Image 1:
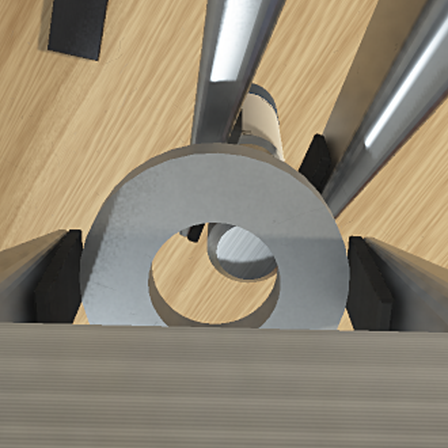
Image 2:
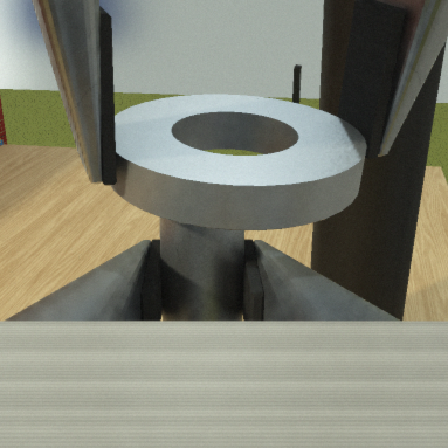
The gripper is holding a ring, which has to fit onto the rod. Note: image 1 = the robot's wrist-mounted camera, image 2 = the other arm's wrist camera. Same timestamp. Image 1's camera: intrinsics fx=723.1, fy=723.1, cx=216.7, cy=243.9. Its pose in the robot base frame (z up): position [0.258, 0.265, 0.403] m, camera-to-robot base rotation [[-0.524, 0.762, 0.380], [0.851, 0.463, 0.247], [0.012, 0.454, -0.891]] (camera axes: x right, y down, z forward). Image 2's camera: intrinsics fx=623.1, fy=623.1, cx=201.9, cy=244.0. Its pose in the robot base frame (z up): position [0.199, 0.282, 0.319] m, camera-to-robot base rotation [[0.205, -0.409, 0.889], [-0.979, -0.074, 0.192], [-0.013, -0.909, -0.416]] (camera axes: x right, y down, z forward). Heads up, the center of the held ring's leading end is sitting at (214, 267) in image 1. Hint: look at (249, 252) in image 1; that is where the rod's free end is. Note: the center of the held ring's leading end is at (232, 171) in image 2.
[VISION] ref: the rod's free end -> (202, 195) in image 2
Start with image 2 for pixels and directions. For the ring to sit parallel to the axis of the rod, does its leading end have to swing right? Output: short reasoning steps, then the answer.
Leading end at (232, 171)
10 mm back along its center line: (235, 122)
If it were straight, that would be at (232, 120)
The difference has a component of 2.4 px right
At about 5.28 px/mm, that's 2.4 / 5.28 = 0.5 mm
Its back end leans asin(0.5 / 10) = 3° that way, so its leading end points left
Answer: Yes
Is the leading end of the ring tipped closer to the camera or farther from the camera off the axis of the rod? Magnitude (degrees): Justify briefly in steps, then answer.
If it were straight, the ring would be seen about 75° from end-on
It's seen about 67° from end-on
Its back end leans 75 - 67 = 8° closer to the camera, so its leading end points farther from the camera
Answer: Farther, 8°
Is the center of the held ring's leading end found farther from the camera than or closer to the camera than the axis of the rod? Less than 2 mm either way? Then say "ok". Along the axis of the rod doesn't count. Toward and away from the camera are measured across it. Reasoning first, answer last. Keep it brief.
Image 2: leading end at (232, 171), rod at (202, 195)
Image 1: leading end at (214, 267), rod at (249, 252)
Let g be the gap along the axis, d the offset away from image 2's camera, and s the offset to the right in image 2
s ≈ 5.8 mm
In image 2 it looks 4.7 mm out along the axis: 0.96 g + 0.29 d - 0.01 s = 4.7
In image 1 it looks 2.7 mm out along the axis: 0.51 g + 0.78 d - 0.36 s = 2.7
Solving: g = 3.9 mm, d = 3.6 mm
Answer: Farther
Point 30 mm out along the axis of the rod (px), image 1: (253, 347)
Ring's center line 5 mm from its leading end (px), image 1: (214, 278)
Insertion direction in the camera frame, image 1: [0.02, -0.50, 0.87]
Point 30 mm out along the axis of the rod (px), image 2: (201, 32)
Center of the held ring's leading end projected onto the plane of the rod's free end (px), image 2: (231, 190)
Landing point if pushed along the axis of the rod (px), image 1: (215, 257)
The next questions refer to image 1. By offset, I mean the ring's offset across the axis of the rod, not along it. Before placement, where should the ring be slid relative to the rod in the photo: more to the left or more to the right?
It should be slid more to the right.
